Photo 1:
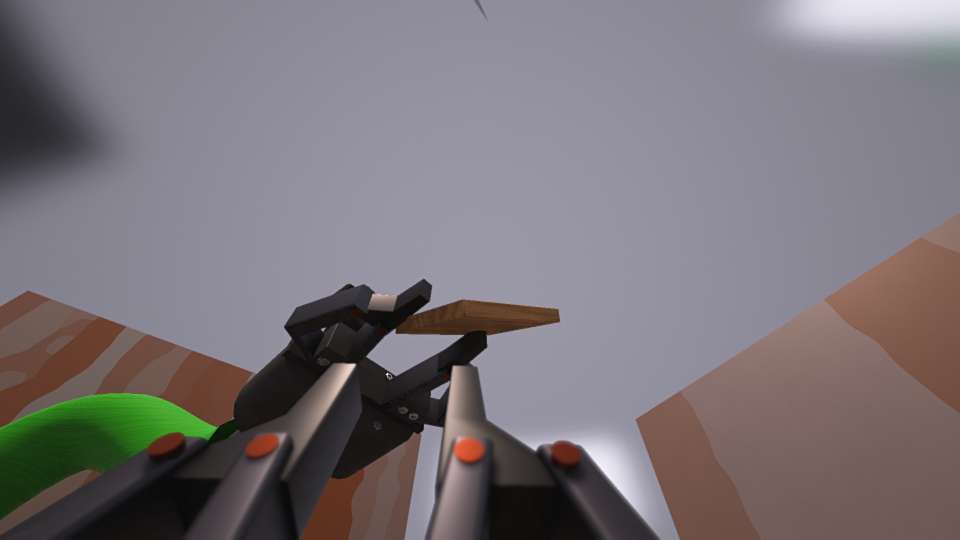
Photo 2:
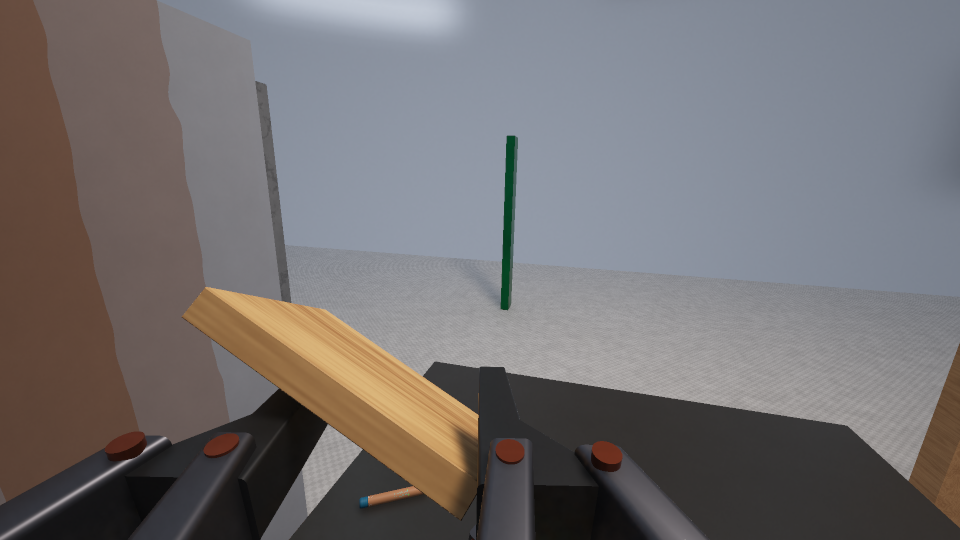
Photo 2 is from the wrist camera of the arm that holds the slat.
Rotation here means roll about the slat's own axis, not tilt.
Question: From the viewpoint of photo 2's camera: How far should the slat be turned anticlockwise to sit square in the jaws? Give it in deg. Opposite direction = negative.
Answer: 32
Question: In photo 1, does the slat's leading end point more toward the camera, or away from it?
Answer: toward
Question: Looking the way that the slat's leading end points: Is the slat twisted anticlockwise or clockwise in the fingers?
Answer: clockwise
